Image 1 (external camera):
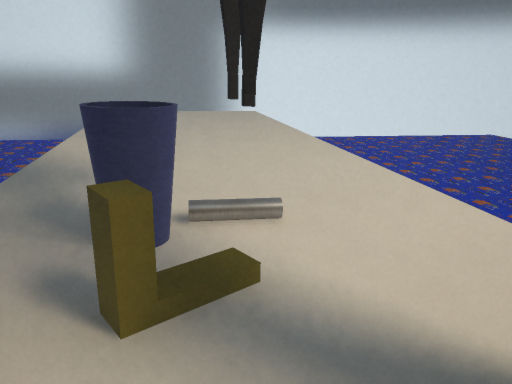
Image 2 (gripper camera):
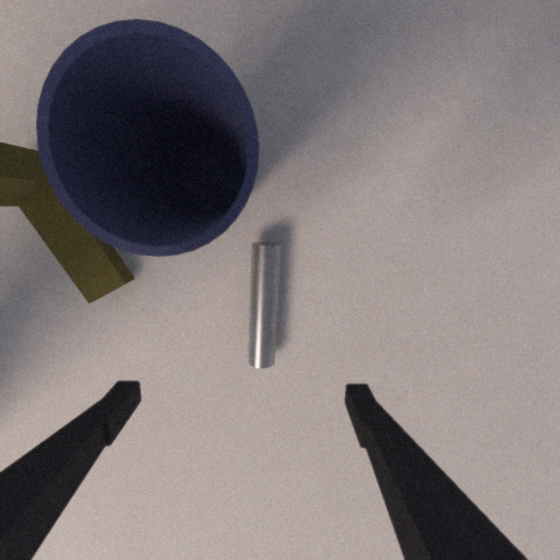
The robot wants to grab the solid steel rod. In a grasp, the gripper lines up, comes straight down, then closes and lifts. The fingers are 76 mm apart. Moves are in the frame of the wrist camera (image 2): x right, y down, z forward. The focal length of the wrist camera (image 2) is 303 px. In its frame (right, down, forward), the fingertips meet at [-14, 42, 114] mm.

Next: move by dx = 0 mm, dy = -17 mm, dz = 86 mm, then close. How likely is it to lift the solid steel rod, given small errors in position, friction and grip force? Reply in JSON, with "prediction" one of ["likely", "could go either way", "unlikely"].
{"prediction": "unlikely"}

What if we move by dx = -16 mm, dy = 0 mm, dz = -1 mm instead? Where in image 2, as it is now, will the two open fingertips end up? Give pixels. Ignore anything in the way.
[97, 391] and [302, 394]

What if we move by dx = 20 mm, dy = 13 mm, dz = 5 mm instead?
[199, 419] and [394, 421]
